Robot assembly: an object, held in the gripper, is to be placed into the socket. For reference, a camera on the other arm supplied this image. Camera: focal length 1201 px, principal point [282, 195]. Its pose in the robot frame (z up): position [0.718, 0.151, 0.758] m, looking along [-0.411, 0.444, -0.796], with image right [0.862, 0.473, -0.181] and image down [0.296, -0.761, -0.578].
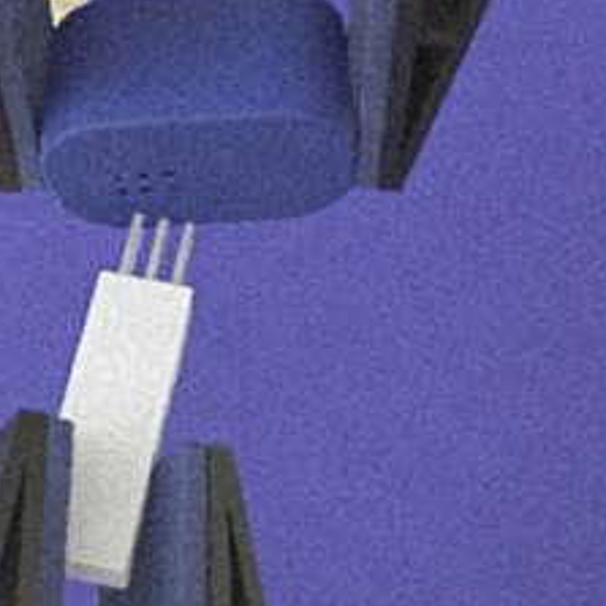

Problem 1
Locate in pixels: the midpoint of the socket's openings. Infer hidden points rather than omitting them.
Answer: [146, 184]
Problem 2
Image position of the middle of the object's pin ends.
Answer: [164, 228]
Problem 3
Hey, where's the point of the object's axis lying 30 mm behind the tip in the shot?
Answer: [88, 520]
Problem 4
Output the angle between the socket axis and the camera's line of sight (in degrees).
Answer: 56°
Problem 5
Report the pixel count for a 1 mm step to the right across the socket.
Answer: 10.2
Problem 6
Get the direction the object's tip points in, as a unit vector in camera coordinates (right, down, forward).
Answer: [0.16, -0.82, 0.55]
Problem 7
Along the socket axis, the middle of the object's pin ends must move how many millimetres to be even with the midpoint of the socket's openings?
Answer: 3 mm
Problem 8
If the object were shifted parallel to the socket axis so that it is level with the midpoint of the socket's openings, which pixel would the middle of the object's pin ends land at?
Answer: [165, 203]
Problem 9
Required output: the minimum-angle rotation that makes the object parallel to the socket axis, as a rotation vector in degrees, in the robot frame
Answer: [2, 1, 11]
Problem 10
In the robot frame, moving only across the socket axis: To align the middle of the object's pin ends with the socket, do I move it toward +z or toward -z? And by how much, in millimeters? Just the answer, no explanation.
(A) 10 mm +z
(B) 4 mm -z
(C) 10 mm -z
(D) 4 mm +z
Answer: D
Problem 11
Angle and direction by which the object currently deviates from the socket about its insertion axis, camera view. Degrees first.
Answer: 10° clockwise
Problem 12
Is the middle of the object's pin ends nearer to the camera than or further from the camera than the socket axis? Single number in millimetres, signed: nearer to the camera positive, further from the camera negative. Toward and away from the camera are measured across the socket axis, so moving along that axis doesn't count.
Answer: -3
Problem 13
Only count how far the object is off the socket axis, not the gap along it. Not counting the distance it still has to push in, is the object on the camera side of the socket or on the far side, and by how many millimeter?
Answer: On the far side, 3 mm.
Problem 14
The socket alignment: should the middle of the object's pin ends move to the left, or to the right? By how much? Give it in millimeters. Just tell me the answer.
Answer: left, 2 mm
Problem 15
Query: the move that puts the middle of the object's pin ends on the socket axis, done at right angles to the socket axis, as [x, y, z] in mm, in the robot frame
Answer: [-0.7, -0.6, 3.6]
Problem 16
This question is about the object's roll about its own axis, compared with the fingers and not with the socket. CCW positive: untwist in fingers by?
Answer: -25°
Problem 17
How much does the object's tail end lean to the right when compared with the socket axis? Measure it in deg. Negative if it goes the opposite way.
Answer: -11
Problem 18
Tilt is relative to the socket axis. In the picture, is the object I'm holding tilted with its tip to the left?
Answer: No
